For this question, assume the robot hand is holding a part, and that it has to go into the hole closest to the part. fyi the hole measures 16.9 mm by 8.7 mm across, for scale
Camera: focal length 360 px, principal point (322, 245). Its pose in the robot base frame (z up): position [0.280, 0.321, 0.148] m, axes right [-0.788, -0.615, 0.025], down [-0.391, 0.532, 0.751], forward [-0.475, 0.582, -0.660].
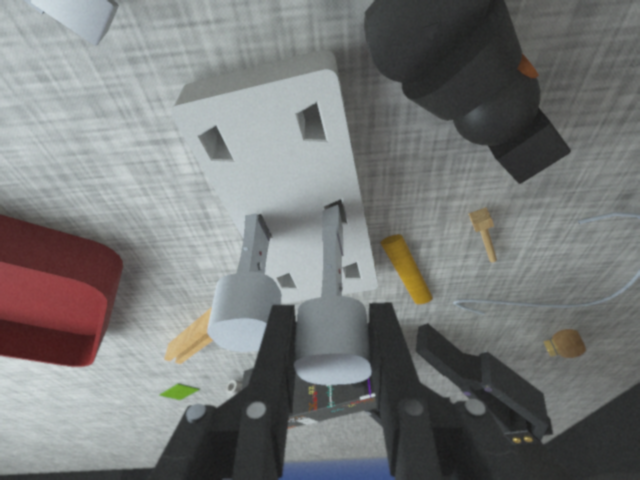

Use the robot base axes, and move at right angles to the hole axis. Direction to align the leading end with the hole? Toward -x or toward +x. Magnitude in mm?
-x, 1.5 mm
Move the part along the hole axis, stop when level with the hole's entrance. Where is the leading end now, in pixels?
(332, 213)
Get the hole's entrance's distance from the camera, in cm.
18.0 cm
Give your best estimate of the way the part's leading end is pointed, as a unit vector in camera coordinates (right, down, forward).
[0.02, -0.76, 0.65]
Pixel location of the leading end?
(332, 216)
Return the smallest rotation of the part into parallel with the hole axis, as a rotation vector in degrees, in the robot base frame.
[2, -2, 0]
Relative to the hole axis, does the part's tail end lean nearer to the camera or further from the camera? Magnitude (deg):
0°
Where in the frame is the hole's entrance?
(335, 213)
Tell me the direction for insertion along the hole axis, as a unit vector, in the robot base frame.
[0.00, 0.00, -1.00]
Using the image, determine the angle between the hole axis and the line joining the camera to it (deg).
44°
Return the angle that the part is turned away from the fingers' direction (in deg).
21°
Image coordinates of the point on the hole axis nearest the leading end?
(336, 217)
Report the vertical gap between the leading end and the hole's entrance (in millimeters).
2.6 mm
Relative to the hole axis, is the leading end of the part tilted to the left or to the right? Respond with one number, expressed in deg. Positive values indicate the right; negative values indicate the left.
2
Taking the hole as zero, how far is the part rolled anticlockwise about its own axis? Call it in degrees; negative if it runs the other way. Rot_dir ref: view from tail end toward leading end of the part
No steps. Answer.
-2
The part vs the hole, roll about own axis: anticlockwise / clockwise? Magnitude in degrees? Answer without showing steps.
Clockwise, 2°
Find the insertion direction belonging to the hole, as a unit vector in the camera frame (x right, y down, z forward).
[-0.03, -0.75, 0.66]
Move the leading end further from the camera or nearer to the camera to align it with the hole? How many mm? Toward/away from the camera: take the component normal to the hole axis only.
Further, 0.4 mm
